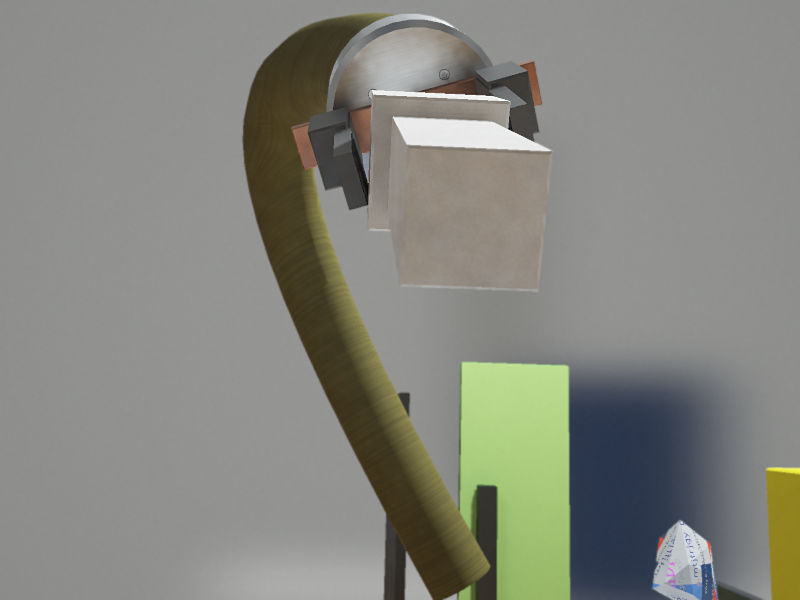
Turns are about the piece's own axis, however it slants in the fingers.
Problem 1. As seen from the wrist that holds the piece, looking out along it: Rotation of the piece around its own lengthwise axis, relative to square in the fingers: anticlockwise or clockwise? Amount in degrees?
Anticlockwise, 18°
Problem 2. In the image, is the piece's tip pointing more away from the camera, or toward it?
Toward
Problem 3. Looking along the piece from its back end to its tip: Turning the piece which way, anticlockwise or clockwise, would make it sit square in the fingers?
Clockwise
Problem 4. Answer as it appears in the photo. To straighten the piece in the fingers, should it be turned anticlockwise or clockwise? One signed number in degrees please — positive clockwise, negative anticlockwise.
-18
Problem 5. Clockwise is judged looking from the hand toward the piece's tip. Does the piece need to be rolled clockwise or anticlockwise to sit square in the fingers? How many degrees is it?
Clockwise, 18°
